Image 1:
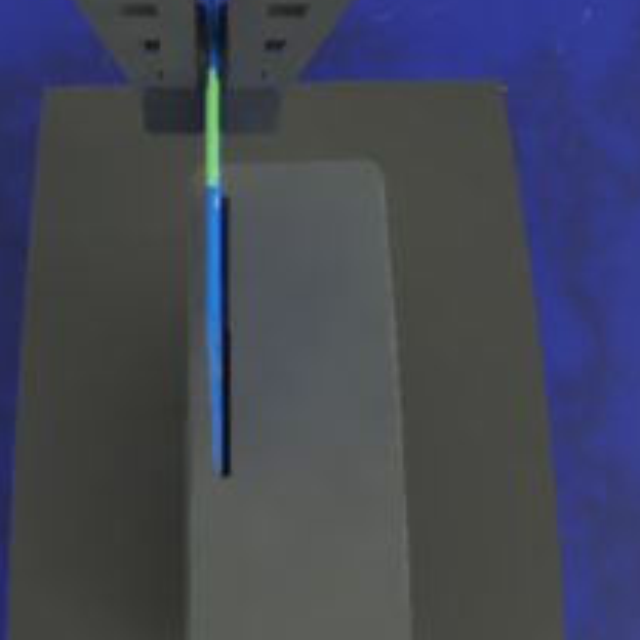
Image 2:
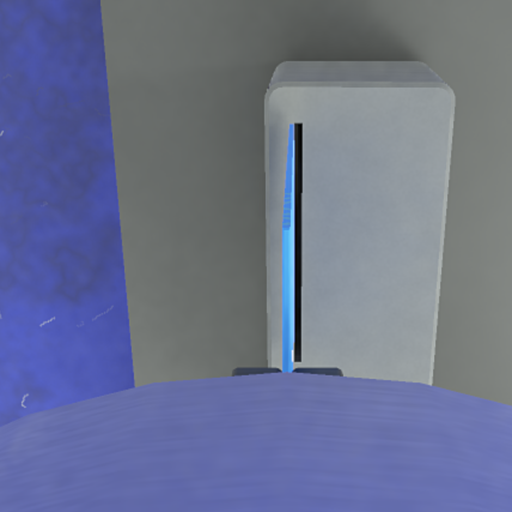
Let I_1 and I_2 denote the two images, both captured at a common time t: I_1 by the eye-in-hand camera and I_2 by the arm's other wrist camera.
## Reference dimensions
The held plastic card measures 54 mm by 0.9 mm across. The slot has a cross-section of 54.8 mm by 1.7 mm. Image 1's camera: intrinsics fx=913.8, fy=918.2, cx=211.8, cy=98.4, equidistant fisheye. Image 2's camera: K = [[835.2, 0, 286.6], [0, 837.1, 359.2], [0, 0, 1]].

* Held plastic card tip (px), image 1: [217, 324]
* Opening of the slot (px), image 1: [225, 331]
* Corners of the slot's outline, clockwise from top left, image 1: [220, 199], [228, 199], [231, 474], [221, 474]
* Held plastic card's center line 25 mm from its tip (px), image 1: [216, 275]
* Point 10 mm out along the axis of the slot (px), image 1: [224, 316]
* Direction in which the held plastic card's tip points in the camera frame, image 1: [0.01, 0.53, 0.85]
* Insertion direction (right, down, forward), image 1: [0.03, 0.49, 0.87]
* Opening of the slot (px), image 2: [298, 250]
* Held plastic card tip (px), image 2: [291, 252]
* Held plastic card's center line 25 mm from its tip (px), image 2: [290, 288]
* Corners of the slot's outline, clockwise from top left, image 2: [294, 125], [302, 125], [301, 359], [294, 359]
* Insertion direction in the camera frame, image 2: [0.03, -0.43, 0.90]
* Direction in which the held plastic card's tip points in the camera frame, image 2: [0.01, -0.39, 0.92]
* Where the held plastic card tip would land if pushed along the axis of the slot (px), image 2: [291, 247]
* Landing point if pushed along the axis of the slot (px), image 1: [218, 329]
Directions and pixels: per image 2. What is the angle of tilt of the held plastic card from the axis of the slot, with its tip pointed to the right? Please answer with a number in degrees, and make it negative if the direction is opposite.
-1.0
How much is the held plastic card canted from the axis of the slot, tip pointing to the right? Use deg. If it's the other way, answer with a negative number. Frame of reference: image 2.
-1.0
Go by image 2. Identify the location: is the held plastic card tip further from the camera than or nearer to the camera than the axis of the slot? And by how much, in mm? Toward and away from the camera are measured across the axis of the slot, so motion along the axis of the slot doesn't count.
0.4 mm nearer
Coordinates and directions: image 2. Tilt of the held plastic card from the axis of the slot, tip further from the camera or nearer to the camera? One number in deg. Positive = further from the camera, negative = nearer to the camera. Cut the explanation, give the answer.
2.5
